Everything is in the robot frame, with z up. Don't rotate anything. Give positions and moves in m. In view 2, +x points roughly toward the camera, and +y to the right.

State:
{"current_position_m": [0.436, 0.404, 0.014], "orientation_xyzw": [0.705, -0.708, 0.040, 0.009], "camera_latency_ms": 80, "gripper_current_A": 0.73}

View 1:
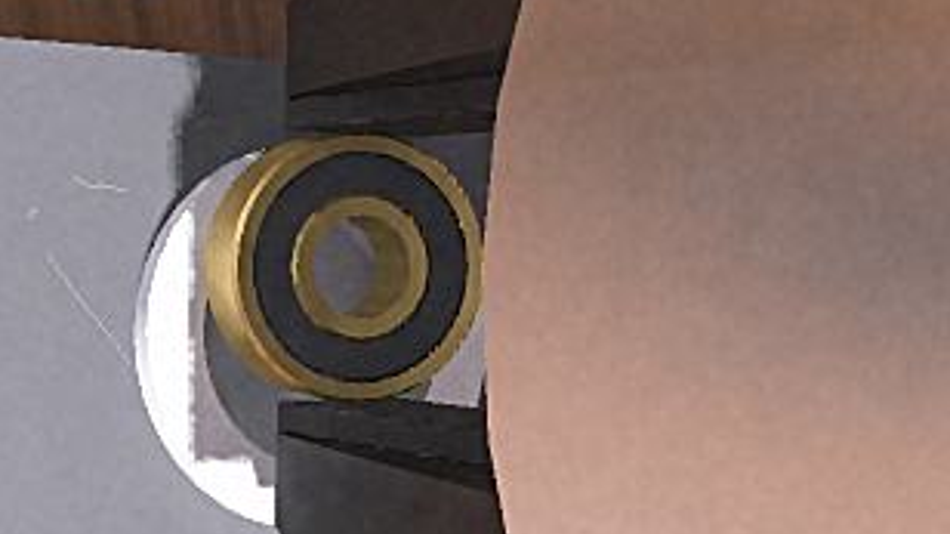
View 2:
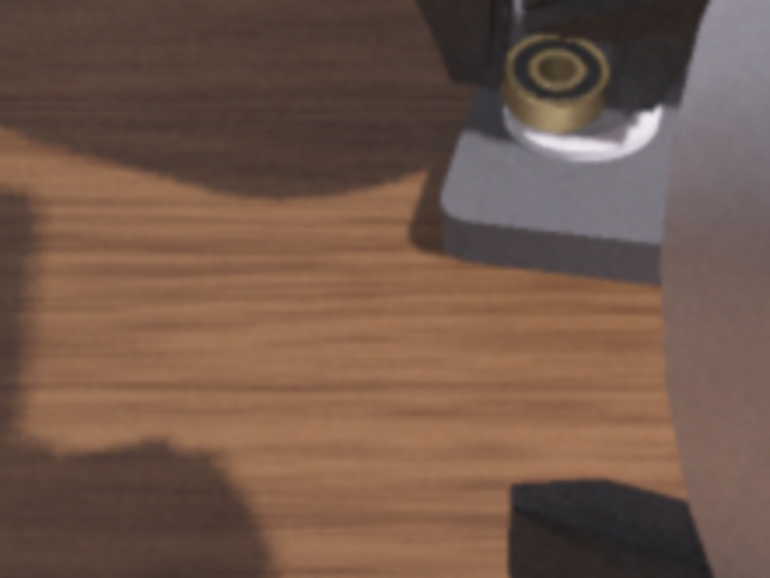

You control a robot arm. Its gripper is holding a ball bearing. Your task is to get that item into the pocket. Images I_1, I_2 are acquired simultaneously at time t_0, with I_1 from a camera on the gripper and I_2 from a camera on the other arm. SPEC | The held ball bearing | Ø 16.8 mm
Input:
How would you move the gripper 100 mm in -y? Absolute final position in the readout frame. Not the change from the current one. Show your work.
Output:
Now at [0.436, 0.404, 0.014]
Move by [0.000, -0.100, 0.000]
x: 0.436 + 0.000 = 0.436
y: 0.404 - 0.100 = 0.304
z: 0.014 + 0.000 = 0.014
Answer: [0.436, 0.304, 0.014]
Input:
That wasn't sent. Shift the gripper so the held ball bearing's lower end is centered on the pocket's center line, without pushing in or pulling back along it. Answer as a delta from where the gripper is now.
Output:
[0.000, 0.004, 0.000]
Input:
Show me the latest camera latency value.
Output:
80 ms
